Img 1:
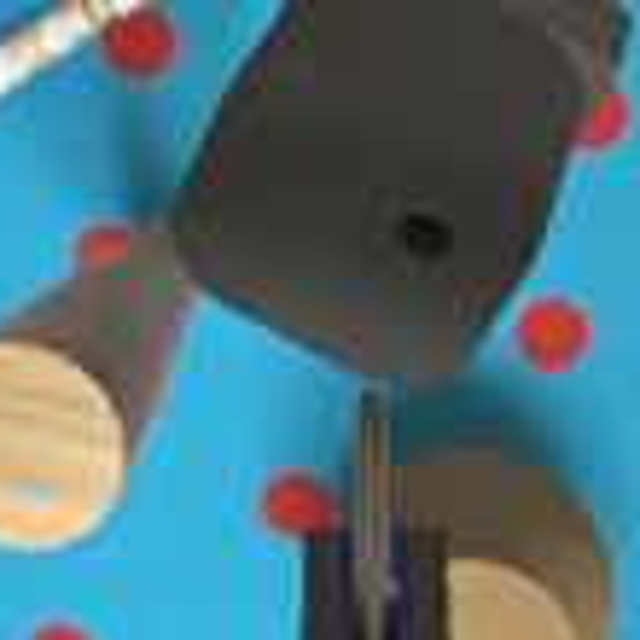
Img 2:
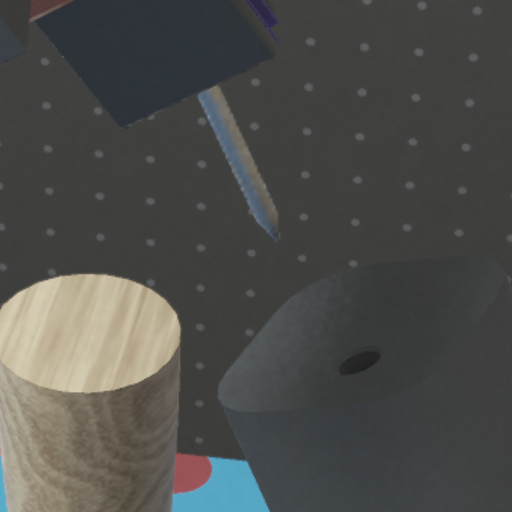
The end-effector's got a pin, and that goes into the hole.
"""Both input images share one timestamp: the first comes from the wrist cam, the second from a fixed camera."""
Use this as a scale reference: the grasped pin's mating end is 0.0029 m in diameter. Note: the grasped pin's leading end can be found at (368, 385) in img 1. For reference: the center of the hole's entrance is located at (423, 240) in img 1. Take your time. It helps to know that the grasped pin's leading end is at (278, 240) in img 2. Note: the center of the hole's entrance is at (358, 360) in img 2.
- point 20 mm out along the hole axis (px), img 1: (370, 364)
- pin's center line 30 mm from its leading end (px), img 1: (373, 616)
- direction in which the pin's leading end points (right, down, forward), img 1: [0.00, -0.41, 0.91]
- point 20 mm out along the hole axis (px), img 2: (301, 225)
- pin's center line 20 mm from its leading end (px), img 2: (222, 122)
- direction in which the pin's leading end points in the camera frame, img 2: [0.34, 0.67, 0.66]
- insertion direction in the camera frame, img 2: [0.37, 0.82, 0.43]
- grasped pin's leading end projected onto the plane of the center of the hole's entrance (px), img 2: (331, 366)
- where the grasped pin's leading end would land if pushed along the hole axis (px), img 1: (417, 268)
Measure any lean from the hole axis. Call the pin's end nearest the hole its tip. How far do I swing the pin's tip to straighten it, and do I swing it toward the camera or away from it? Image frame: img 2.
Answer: 16°, toward the camera
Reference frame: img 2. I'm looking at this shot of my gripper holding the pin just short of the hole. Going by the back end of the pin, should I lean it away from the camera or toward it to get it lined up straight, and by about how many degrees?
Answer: Away from the camera, 16°
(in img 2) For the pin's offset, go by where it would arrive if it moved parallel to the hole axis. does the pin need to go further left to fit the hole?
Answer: no
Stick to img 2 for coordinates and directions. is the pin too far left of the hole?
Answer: yes
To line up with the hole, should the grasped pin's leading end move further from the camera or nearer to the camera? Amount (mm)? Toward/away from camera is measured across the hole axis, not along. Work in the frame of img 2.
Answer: nearer, 1.4 mm
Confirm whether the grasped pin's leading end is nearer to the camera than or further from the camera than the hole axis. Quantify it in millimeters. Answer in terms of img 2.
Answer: further, 1.4 mm
